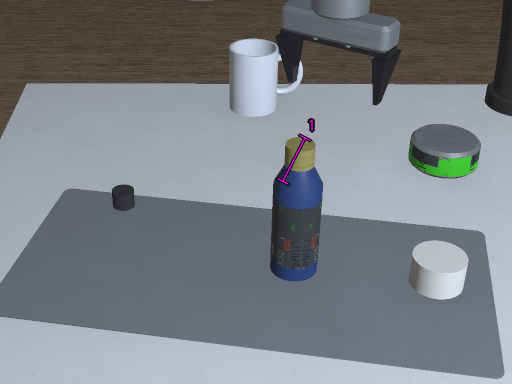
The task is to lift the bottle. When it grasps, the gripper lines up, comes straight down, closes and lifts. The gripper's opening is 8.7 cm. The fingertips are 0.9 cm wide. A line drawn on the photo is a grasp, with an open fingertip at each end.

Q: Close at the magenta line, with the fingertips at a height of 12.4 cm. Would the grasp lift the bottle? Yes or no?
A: Yes
